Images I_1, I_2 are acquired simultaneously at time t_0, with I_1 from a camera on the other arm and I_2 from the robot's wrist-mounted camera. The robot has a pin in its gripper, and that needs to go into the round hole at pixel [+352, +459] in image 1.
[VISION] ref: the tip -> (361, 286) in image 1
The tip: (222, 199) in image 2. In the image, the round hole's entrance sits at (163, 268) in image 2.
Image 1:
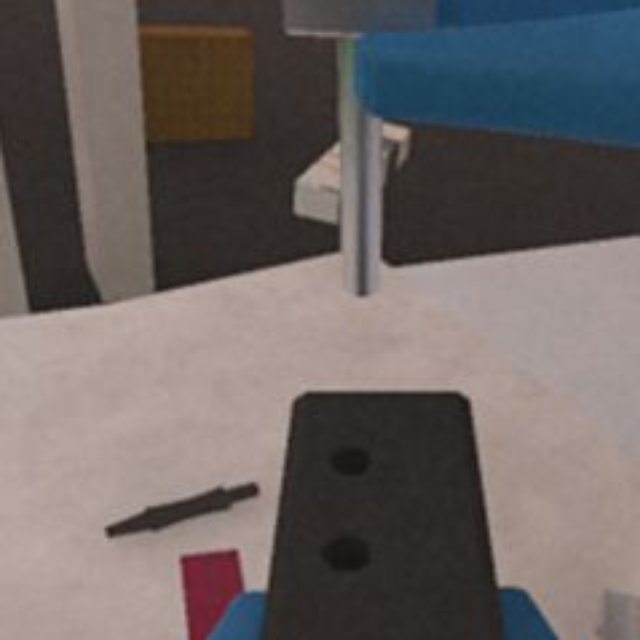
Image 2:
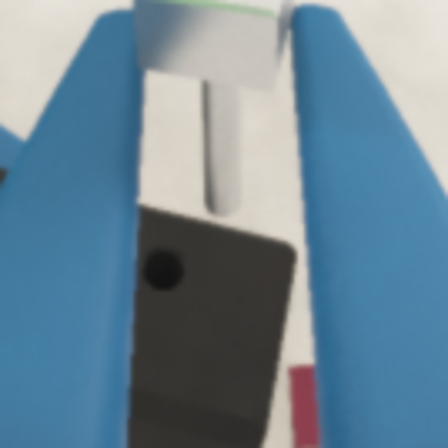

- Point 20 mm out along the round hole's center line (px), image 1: (347, 335)
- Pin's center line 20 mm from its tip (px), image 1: (361, 133)
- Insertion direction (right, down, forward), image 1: [-0.03, 0.78, 0.62]
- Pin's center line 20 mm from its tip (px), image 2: (222, 101)
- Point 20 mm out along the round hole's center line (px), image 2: (174, 190)
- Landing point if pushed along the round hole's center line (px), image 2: (204, 291)
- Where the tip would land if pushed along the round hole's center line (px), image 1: (364, 430)

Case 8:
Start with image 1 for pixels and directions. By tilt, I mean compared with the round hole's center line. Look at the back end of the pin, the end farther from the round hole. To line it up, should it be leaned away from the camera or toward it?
Away

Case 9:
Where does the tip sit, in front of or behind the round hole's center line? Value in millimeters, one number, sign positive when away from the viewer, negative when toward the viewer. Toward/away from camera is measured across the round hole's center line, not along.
+6

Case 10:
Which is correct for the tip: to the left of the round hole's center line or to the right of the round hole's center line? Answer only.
Right

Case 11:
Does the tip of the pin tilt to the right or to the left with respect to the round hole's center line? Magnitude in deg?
0.9° left
